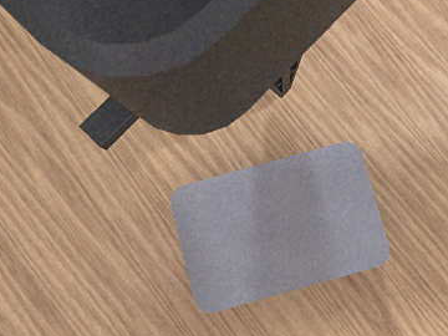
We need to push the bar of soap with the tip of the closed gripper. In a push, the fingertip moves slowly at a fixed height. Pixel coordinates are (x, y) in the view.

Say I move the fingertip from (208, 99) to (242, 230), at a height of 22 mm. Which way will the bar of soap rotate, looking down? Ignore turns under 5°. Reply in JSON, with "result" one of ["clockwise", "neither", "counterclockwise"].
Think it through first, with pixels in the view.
In the view, it goes mostly down.
The center of mass is at (280, 225).
The push's line passes left of the center of mass.
Pushing down, left of the center of mass, turns it counterclockwise.
Answer: {"result": "counterclockwise"}
